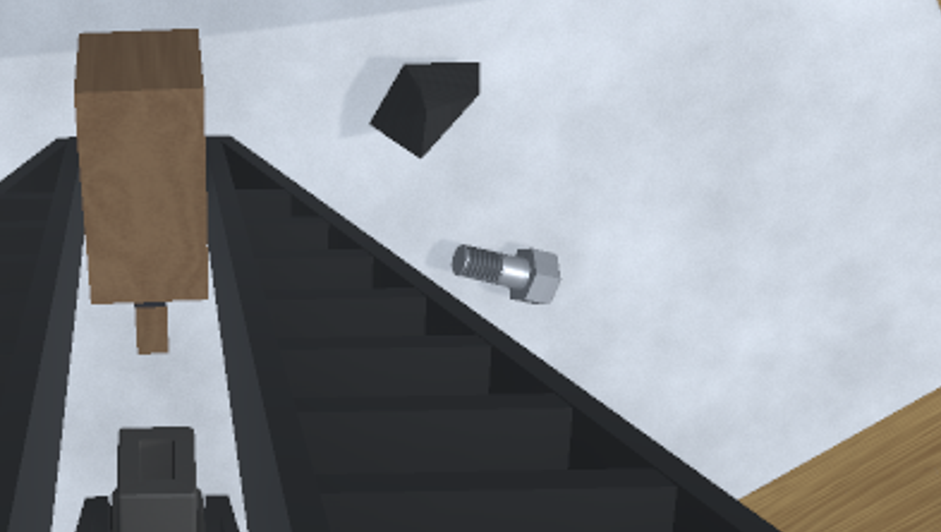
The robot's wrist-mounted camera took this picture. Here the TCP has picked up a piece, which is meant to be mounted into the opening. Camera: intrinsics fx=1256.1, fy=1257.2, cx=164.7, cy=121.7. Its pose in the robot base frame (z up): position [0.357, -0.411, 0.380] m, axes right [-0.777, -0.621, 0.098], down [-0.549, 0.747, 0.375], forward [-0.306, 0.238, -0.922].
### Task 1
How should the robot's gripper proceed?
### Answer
Shift the piece 4.1 mm to the near side. Then push it straight in.
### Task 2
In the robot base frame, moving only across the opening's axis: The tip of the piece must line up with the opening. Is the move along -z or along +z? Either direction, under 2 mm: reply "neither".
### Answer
+z
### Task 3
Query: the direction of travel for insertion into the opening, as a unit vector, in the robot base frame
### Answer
[-0.63, 0.76, -0.14]
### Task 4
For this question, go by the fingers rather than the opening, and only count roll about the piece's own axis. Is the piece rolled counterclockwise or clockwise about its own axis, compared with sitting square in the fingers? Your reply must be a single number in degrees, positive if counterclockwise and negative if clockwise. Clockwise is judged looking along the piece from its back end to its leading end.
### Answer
0
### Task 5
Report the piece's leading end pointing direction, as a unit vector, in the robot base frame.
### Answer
[-0.66, 0.74, -0.14]
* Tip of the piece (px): (152, 338)
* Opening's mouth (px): (156, 459)
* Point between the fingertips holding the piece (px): (144, 176)
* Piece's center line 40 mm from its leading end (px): (140, 102)
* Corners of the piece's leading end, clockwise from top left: (137, 323), (167, 322), (168, 354), (137, 355)
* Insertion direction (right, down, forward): [0.00, 0.86, 0.50]
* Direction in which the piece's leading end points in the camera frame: [0.03, 0.86, 0.50]
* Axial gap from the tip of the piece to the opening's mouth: 20.4 mm
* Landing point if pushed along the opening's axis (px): (153, 440)
